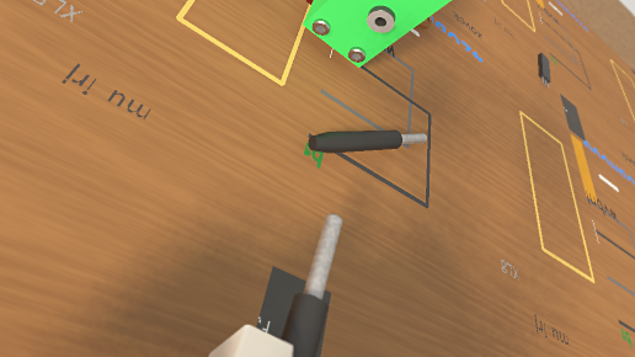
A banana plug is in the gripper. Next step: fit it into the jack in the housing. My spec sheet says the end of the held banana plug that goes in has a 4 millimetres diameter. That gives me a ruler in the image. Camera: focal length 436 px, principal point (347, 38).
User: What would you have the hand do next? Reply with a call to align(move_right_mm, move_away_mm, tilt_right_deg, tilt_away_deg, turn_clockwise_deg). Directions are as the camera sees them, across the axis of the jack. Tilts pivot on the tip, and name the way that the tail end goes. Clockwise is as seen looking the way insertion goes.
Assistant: align(-0.4, -0.3, 2, 0, 0)
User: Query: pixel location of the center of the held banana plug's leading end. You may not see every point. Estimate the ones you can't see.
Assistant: (335, 217)
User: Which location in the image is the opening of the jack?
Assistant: (380, 21)
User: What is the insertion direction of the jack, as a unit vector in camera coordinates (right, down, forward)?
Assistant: [0.20, -0.63, 0.75]
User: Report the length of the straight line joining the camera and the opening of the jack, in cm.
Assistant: 15.5 cm
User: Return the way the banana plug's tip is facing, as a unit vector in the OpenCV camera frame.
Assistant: [0.24, -0.62, 0.74]
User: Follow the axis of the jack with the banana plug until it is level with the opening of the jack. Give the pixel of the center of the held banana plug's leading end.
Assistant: (381, 22)
